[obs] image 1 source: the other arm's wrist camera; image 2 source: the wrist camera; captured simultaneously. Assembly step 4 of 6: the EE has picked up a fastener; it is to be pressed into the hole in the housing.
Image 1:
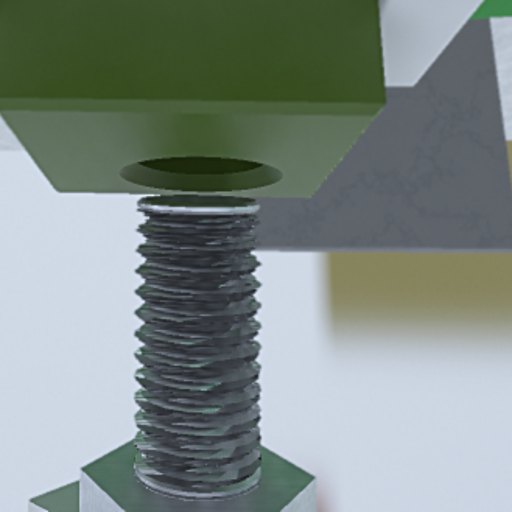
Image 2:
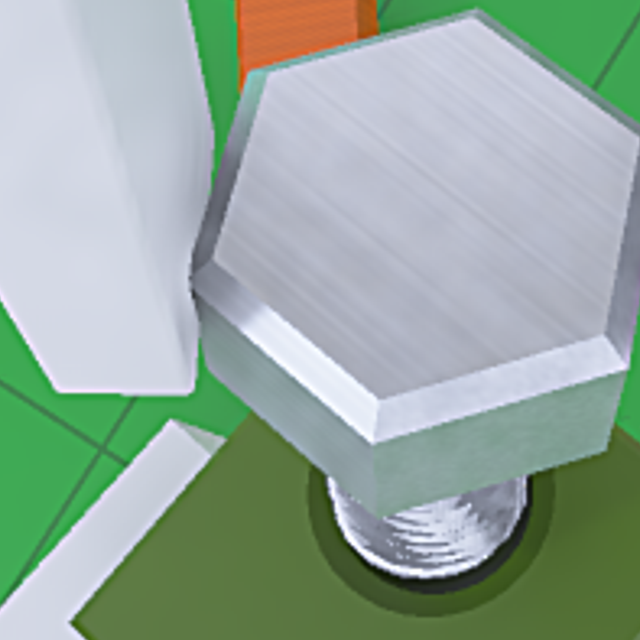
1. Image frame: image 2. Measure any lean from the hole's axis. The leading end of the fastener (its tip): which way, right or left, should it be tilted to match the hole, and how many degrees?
Right, 10°
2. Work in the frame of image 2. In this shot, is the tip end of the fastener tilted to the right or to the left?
It's tilted to the left.
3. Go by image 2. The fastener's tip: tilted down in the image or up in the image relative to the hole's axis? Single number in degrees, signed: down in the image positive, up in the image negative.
+11
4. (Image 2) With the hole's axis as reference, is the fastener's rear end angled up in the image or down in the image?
Up
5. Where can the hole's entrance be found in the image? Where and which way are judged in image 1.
[200, 175]
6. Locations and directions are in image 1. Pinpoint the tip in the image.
[197, 198]
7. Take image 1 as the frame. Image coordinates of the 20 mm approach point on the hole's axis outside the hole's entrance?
[199, 342]
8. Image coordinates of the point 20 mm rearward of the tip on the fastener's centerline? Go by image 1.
[197, 362]
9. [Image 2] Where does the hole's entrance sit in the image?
[429, 490]
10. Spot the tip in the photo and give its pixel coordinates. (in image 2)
[425, 487]
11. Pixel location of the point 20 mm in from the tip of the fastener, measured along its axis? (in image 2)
[426, 389]
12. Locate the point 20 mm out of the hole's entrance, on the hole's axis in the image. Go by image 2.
[383, 448]
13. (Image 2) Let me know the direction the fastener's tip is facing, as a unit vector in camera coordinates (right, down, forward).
[0.05, 0.45, 0.89]
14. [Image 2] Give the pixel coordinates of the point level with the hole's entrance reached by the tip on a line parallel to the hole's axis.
[431, 492]
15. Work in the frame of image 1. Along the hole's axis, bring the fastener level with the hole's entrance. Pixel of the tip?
[198, 175]
